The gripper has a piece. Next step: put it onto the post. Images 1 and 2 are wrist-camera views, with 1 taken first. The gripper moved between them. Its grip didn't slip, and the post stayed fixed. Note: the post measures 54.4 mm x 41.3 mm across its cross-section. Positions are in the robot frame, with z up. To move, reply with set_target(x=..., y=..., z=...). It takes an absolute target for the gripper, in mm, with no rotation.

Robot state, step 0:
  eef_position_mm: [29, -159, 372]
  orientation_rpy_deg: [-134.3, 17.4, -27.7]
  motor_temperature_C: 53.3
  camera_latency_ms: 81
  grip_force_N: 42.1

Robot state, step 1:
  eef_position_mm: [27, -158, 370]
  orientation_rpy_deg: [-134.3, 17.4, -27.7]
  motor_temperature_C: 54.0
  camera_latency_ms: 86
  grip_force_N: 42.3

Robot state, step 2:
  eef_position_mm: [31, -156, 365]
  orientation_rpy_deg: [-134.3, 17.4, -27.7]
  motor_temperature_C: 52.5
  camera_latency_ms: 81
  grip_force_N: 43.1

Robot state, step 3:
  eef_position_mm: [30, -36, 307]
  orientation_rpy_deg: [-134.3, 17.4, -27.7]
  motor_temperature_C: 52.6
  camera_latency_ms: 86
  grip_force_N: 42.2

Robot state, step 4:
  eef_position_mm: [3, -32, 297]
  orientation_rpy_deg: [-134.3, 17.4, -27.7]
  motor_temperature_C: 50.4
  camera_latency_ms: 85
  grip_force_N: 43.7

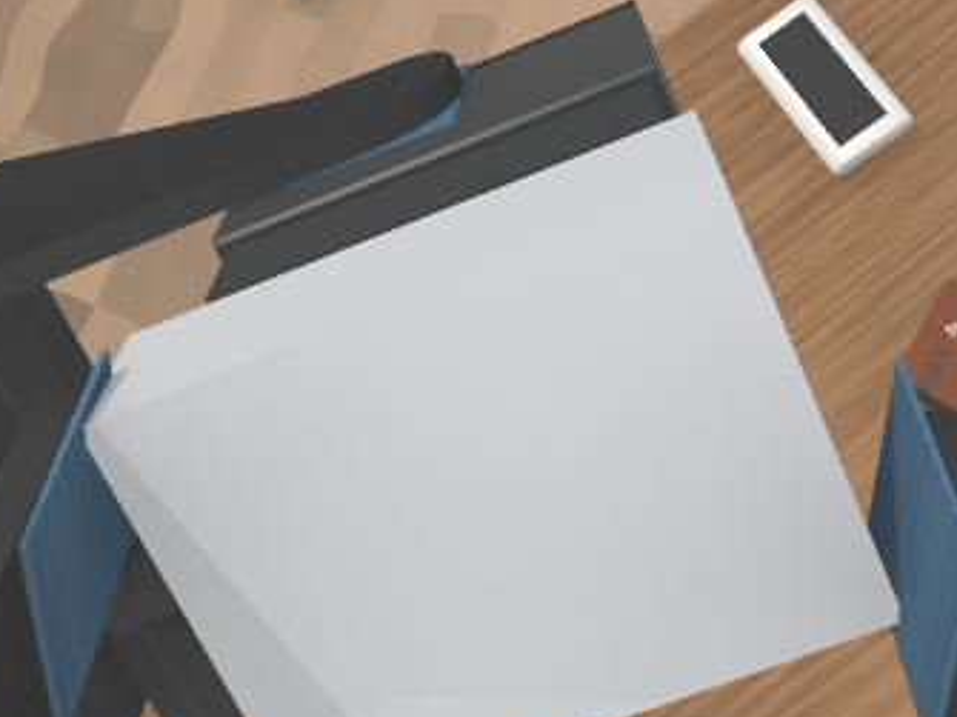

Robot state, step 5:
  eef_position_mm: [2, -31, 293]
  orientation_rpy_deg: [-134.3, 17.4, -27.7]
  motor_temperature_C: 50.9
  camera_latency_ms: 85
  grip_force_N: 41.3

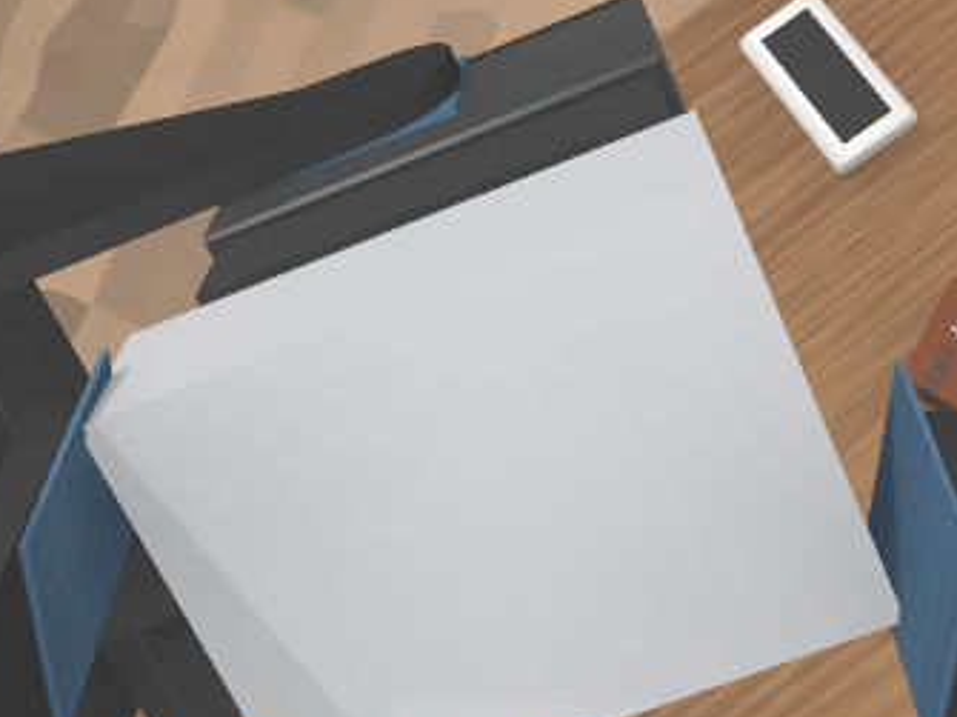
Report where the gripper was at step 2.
[31, -156, 365]

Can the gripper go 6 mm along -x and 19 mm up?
set_target(x=-4, y=-31, z=312)

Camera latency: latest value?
85 ms
